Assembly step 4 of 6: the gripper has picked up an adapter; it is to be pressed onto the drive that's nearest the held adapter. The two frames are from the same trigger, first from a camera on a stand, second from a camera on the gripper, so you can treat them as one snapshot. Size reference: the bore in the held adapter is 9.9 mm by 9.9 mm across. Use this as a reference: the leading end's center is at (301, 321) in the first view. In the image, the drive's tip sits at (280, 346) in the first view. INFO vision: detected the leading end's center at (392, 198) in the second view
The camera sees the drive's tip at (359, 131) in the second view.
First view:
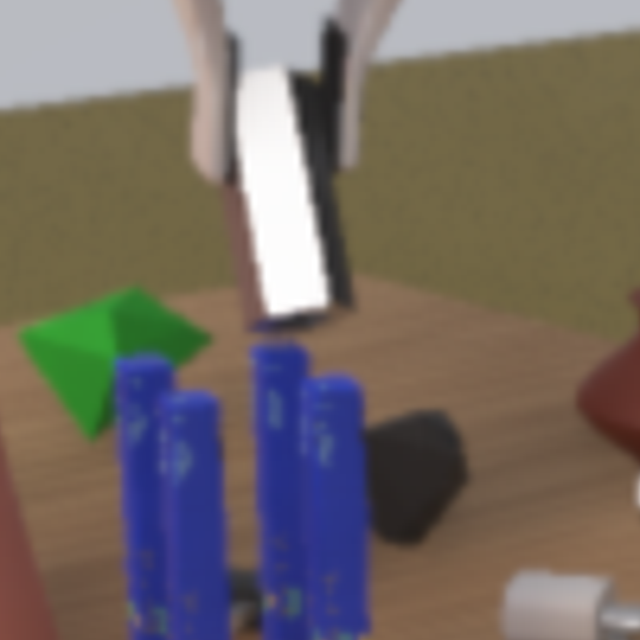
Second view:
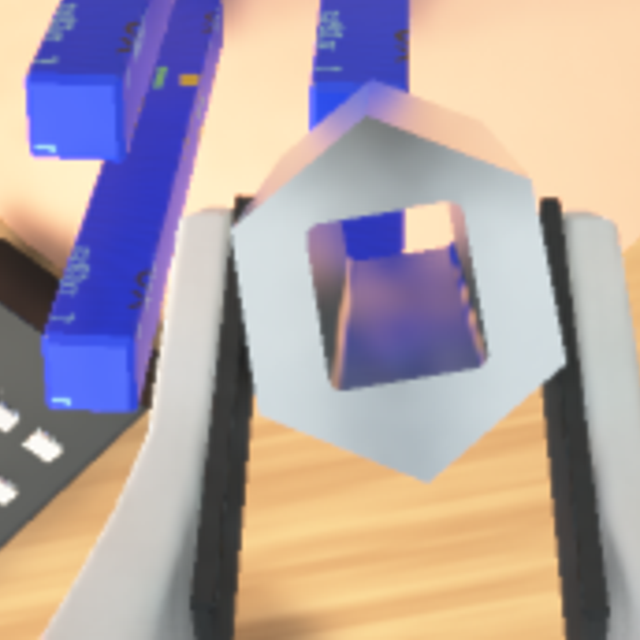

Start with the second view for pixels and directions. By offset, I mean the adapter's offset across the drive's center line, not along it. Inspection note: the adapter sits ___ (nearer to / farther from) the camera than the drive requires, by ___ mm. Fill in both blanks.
Farther from, 3.5 mm

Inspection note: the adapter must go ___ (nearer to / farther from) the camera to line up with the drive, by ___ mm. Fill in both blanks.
Nearer to, 3.5 mm

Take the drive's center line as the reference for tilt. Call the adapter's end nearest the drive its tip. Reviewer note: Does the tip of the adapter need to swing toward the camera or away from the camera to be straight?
The tip needs to swing 28° toward the camera.

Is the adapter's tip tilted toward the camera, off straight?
No.

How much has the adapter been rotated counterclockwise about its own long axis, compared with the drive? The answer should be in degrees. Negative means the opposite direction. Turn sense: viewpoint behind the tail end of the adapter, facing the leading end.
+11
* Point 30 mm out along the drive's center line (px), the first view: (274, 191)
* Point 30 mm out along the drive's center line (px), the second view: (345, 352)
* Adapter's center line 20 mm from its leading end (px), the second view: (393, 230)
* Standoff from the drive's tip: 5.4 mm
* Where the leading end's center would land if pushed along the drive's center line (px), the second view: (392, 164)
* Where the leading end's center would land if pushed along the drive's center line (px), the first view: (302, 348)

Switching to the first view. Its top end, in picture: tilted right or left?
left

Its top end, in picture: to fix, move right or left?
right

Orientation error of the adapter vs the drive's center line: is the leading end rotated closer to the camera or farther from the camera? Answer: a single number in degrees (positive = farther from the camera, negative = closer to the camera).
-27
